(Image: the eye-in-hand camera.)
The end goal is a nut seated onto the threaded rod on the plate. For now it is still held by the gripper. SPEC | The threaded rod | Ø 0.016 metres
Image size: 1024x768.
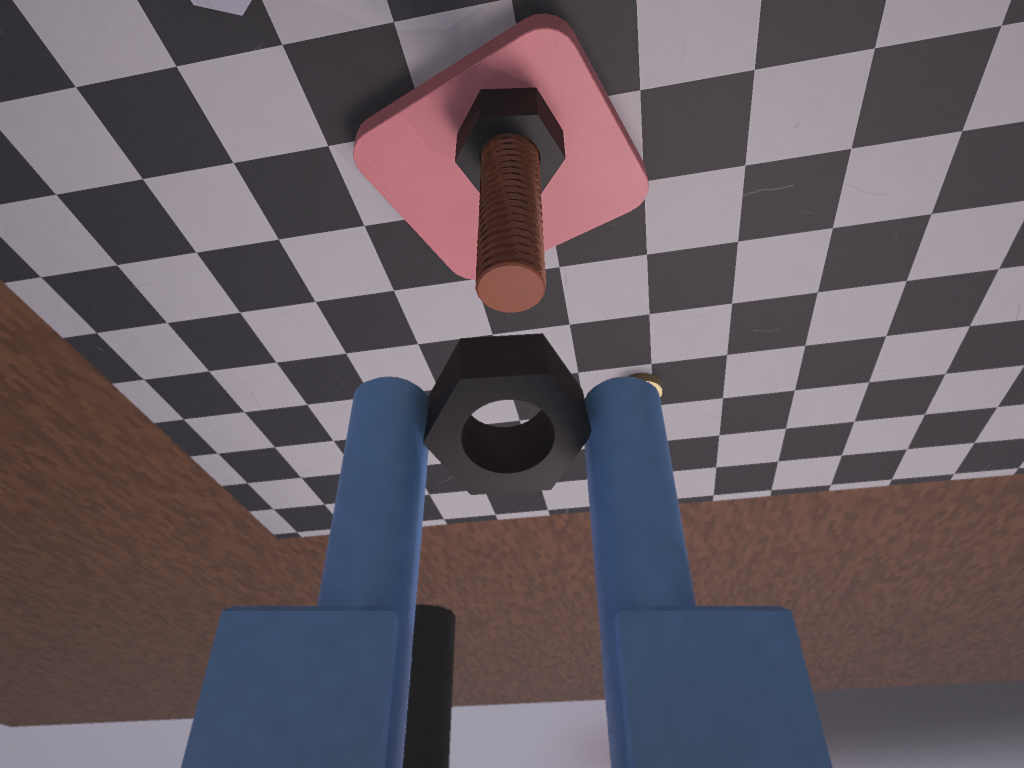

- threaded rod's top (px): (510, 289)
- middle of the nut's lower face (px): (504, 393)
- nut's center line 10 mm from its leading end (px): (507, 425)
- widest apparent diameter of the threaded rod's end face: 65 px
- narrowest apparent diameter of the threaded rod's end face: 46 px
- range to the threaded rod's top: 15.1 cm
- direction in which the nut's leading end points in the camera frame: [-0.05, -0.55, 0.83]
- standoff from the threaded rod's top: 3.1 cm
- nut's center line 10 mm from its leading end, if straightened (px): (504, 437)
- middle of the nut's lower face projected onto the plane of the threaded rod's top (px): (504, 279)
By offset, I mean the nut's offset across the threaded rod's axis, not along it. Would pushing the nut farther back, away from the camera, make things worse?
No
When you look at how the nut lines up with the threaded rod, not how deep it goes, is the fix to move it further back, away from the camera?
Yes
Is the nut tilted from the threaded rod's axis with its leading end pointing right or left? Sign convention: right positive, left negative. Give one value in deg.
-3
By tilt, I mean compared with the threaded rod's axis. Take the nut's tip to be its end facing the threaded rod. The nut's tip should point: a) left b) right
b
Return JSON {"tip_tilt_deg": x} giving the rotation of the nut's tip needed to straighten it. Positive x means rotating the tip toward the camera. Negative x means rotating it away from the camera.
{"tip_tilt_deg": 18}
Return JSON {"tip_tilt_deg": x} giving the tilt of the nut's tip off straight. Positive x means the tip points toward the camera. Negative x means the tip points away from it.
{"tip_tilt_deg": -18}
